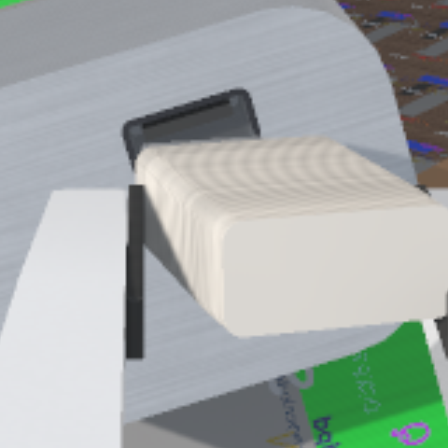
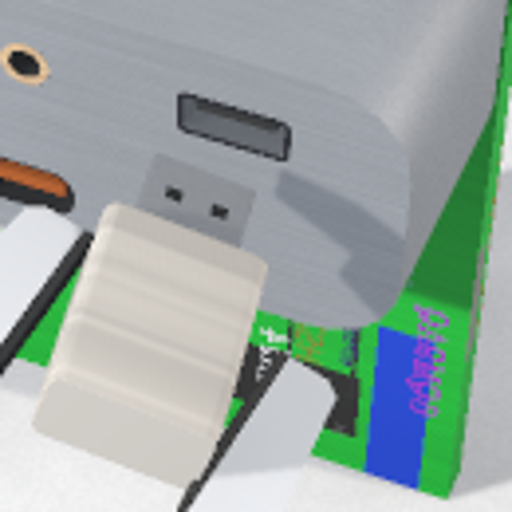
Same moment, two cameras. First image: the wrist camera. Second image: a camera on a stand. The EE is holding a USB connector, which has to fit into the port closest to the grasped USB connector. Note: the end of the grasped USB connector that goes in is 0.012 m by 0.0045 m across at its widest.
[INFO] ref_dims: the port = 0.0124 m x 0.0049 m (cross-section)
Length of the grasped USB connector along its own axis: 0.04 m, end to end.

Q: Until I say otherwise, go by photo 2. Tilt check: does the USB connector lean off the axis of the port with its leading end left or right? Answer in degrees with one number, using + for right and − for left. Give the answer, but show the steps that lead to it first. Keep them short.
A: Leading end at [200, 183]
30 mm back along its center line: [143, 368]
If it were straight, that would be at [94, 367]
The difference has a component of 42.5 px right
At about 9.46 px/mm, that's 42.5 / 9.46 = 4.5 mm
Its back end leans asin(4.5 / 30) = 9° that way, so its leading end points left
Final answer: -9

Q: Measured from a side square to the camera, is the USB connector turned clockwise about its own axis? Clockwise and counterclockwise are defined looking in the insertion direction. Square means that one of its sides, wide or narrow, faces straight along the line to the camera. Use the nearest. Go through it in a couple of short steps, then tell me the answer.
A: Across its leading end, its midline runs from [150, 163] to [250, 202]
Square to the camera, that would run from [149, 167] to [252, 199]
So it's rolled about 6° clockwise
Final answer: Yes

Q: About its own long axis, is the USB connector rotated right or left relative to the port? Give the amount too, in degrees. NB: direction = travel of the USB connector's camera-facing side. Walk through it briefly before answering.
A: Across its leading end, its midline runs from [150, 163] to [250, 202]
Matched to the port, that would run from [148, 174] to [253, 192]
So it's rolled about 16° right
Final answer: 16° right

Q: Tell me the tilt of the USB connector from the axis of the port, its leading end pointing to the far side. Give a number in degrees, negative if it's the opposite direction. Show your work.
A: If it were straight, the USB connector would be seen about 49° from end-on
It's seen about 43° from end-on
Its back end leans 49 - 43 = 6° to the near side, so its leading end points to the far side
Final answer: 6
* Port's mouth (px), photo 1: [191, 132]
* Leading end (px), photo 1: [201, 162]
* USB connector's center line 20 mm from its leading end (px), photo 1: [261, 209]
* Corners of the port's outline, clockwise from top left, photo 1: [127, 128], [242, 93], [254, 136], [140, 171]
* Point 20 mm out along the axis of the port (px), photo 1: [213, 197]
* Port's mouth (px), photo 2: [233, 127]
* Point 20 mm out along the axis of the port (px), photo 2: [166, 244]
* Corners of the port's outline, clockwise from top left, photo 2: [183, 96], [285, 127], [283, 157], [182, 126]
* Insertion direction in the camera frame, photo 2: [0.43, -0.66, 0.62]
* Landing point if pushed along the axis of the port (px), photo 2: [233, 126]
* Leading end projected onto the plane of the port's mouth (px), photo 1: [191, 132]

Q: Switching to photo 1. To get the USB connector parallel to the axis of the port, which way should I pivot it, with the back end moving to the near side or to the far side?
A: Far side

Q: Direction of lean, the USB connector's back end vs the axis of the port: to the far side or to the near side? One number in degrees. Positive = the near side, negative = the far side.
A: 3
